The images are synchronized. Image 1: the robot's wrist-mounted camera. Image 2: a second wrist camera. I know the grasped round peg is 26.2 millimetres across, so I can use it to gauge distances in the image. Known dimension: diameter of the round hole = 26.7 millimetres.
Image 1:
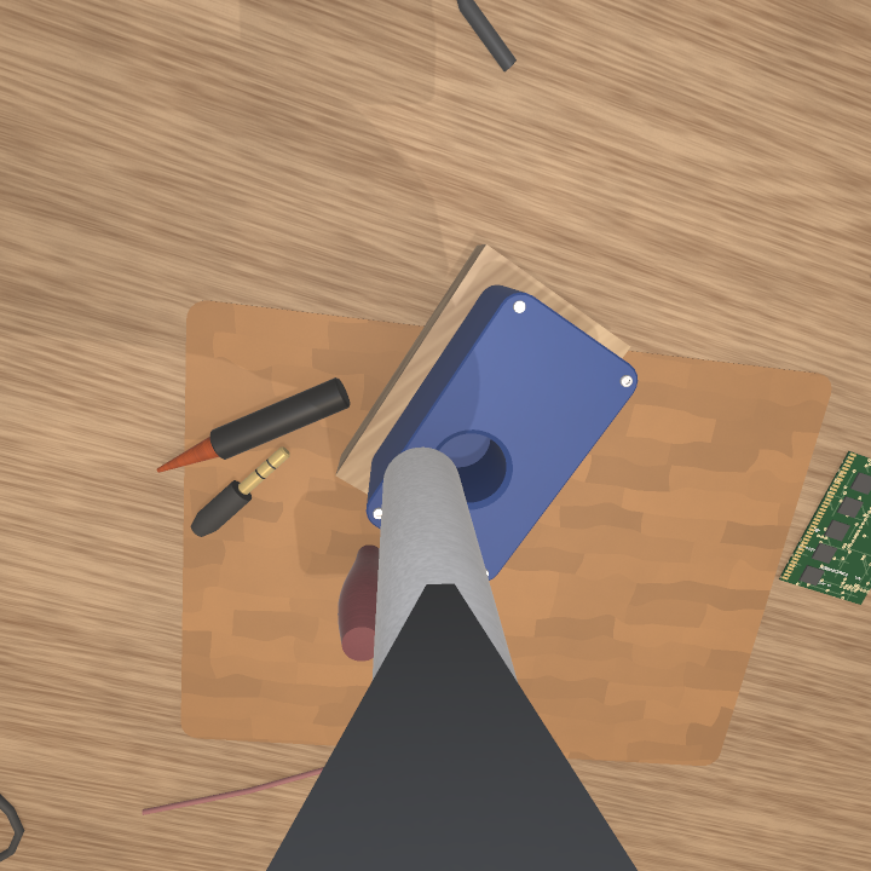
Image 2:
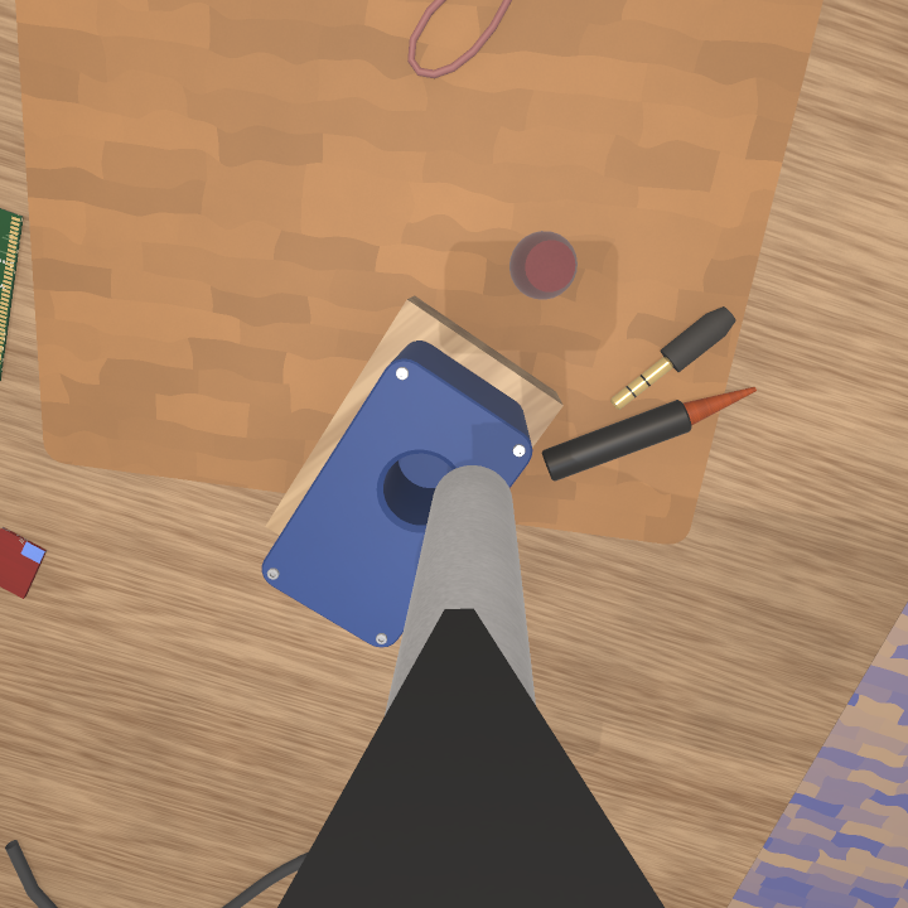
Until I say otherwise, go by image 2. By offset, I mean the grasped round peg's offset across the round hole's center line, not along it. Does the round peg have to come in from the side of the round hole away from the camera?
No

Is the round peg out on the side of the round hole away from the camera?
No

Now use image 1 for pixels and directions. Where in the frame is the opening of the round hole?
(470, 470)

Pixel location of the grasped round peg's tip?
(421, 483)

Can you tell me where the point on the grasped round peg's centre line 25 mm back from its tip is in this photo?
(424, 513)

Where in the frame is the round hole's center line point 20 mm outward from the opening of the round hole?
(477, 491)

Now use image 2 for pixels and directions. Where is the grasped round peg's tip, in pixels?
(472, 503)

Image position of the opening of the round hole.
(420, 492)

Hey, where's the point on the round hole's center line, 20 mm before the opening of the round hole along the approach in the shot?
(414, 513)

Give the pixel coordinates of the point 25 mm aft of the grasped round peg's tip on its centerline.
(470, 534)

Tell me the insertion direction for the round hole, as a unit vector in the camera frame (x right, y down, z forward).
[0.05, -0.29, 0.96]

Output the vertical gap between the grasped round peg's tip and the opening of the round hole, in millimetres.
11.0

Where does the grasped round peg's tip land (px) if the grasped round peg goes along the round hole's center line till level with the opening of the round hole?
(473, 491)

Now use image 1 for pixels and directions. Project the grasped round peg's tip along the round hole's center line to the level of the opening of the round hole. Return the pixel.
(420, 472)

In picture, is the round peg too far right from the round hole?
No

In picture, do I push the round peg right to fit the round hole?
Yes
